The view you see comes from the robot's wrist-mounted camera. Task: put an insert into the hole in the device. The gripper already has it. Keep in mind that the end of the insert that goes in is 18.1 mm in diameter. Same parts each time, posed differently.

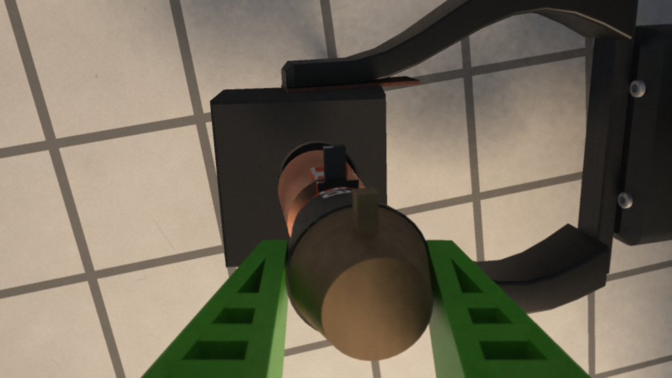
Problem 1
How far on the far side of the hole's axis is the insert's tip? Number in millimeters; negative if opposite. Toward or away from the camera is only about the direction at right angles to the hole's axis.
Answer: -2.2
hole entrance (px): (318, 180)
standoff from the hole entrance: 13.1 mm

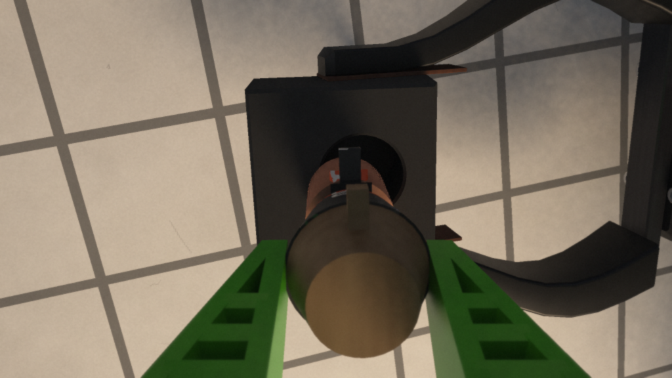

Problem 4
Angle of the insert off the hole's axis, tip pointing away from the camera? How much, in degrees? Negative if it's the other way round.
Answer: 2.5

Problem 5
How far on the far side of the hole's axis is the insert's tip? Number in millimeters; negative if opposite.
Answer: 3.4
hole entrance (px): (362, 176)
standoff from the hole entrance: 0.5 mm

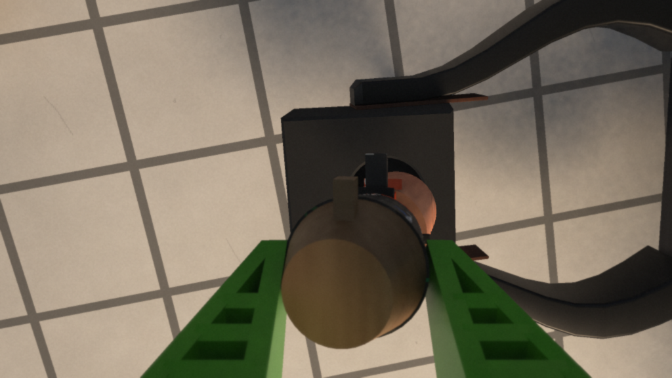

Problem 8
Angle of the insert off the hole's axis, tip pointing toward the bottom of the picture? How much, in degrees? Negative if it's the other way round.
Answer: 4.1

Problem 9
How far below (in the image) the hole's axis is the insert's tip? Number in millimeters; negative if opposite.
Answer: -0.2
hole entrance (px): (386, 195)

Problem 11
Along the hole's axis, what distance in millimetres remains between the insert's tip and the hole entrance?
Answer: Can't tell exactly from nearly end-on: about 7 to 24 mm. A look from the side would settle it.
